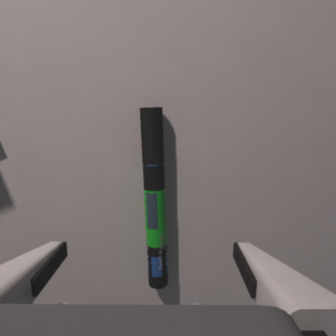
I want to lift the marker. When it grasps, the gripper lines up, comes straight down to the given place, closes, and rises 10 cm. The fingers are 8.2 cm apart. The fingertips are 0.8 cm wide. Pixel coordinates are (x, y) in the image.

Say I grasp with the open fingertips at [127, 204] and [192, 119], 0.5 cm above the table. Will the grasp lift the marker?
Yes.
